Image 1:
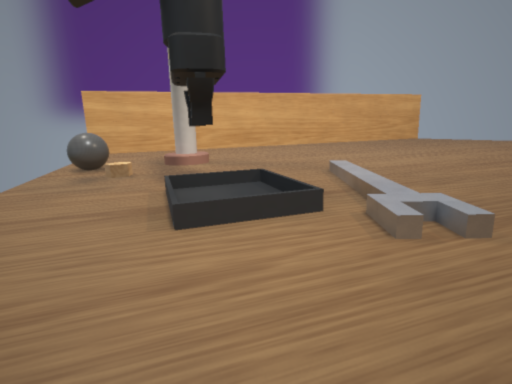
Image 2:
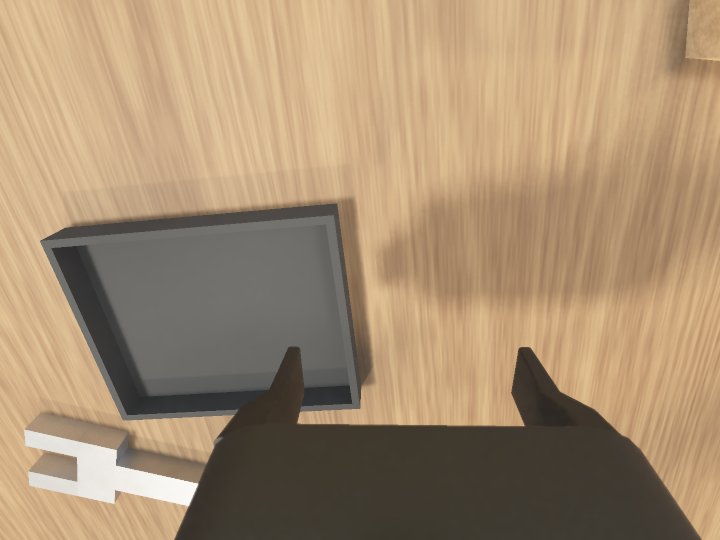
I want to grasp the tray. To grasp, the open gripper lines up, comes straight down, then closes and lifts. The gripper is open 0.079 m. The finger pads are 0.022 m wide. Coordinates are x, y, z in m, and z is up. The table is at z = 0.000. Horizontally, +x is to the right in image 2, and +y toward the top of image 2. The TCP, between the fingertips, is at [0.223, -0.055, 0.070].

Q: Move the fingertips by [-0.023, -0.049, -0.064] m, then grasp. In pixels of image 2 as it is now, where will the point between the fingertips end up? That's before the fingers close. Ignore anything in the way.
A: [354, 366]

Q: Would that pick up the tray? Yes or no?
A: Yes
